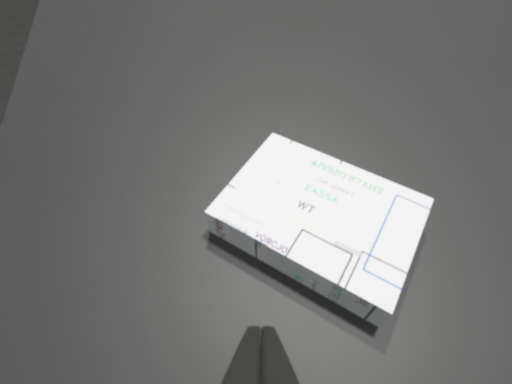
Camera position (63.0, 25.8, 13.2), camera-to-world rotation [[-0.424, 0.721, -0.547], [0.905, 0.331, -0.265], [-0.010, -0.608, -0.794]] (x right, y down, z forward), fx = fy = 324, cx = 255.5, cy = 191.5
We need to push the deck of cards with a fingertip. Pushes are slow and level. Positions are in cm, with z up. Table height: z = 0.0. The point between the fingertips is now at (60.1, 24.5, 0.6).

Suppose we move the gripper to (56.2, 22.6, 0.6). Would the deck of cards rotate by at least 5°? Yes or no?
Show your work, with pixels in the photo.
The push goes from (260, 331) to (259, 229).
In the photo, it goes mostly up.
The center of mass is at (317, 215).
The push's line passes left of the center of mass.
Pushing up, left of the center of mass, turns it clockwise.
Answer: Yes
